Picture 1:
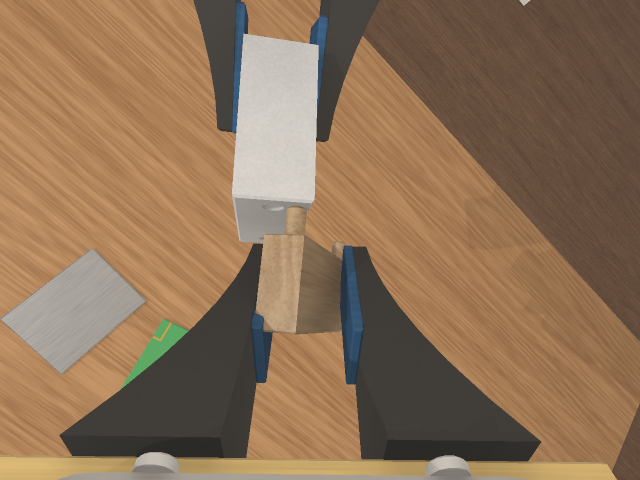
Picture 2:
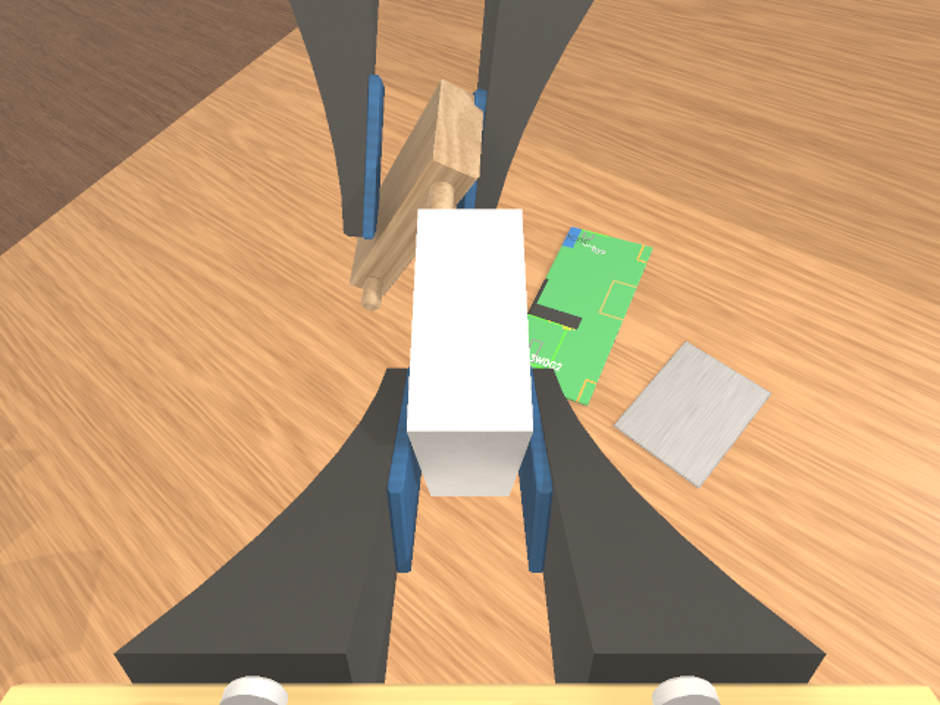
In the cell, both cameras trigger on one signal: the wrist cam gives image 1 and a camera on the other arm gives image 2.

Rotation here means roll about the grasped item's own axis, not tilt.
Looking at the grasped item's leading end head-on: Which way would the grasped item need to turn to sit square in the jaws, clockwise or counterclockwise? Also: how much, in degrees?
20° counterclockwise
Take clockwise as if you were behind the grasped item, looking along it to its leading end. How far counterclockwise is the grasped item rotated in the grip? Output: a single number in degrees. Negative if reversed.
20
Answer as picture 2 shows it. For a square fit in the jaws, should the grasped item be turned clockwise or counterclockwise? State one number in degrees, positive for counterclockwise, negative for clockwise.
20
